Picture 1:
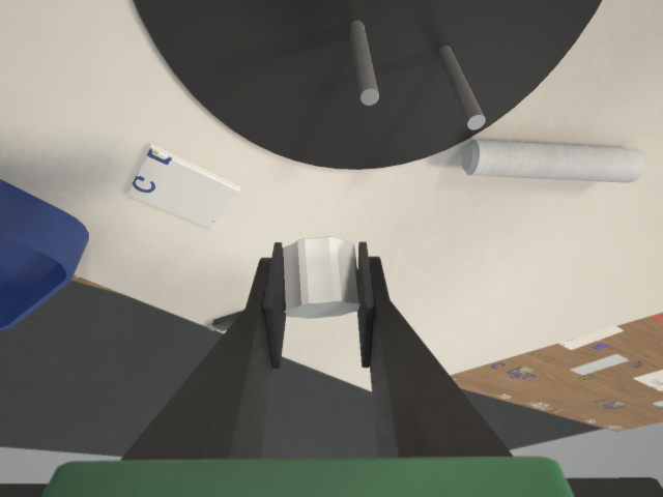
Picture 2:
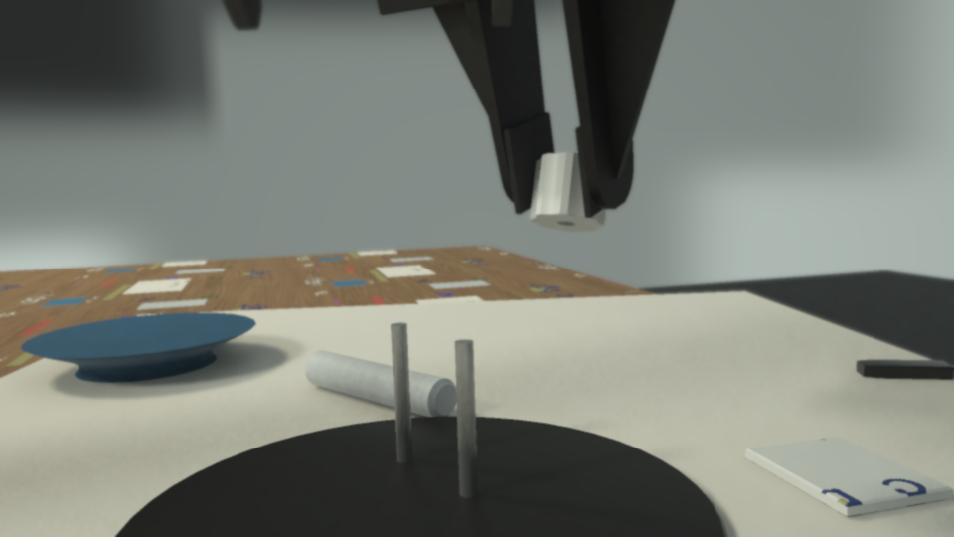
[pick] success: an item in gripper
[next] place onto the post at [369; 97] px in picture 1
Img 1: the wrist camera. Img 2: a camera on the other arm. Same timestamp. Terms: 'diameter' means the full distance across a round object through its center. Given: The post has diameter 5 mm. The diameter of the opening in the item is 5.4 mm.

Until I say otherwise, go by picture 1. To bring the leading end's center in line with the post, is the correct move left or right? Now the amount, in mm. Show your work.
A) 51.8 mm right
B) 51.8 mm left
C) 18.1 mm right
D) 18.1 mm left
Leading end at [318, 250], post at [369, 97]
Gap along the axis ≈ 29.8 mm
Pushed straight on, it lands at [316, 178]
Its miss has a component of 60.6 px left
Scale that way ≈ 3.34 px/mm
Offset = 60.6 / 3.34 = 18.1 mm
=> C

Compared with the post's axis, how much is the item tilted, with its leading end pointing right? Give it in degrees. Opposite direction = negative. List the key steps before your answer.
Leading end at [318, 250]
10 mm back along its center line: [321, 284]
If it were straight, that would be at [319, 279]
The difference has a component of 0.5 px right
At about 3.71 px/mm, that's 0.5 / 3.71 = 0.1 mm
Its tail end leans asin(0.1 / 10) = 1° that way, so its leading end points left
=> -1

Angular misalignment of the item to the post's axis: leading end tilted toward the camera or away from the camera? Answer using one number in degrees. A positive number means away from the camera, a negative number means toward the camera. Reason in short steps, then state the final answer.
If it were straight, the item would be seen about 52° from end-on
It's seen about 70° from end-on
Its tail end leans 70 - 52 = 18° away from the camera, so its leading end points toward the camera
=> -18

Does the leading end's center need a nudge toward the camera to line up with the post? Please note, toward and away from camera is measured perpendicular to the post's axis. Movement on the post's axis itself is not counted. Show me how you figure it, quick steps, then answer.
Picture 1: leading end at [318, 250], post at [369, 97]
Picture 2: leading end at [566, 223], post at [464, 341]
Let g be the gap along the axis, d the offset away from picture 1's camera, and s the offset to the right in picture 1
s ≈ -18.1 mm
In picture 1 it looks 36.0 mm out along the axis: 0.53 g + 0.84 d + 0.13 s = 36.0
In picture 2 it looks 31.9 mm out along the axis: 0.98 g + 0.18 d + 0.12 s = 31.9
Solving: g = 29.8 mm, d = 26.8 mm
=> yes
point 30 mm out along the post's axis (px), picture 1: [383, 170]
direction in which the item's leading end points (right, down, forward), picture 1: [-0.08, -0.93, 0.35]
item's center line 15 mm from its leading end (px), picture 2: [572, 171]
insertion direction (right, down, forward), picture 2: [0.03, 0.99, 0.12]
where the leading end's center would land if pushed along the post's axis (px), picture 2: [568, 327]

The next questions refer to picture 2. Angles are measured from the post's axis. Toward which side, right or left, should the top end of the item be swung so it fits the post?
left

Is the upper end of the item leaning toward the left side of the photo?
No
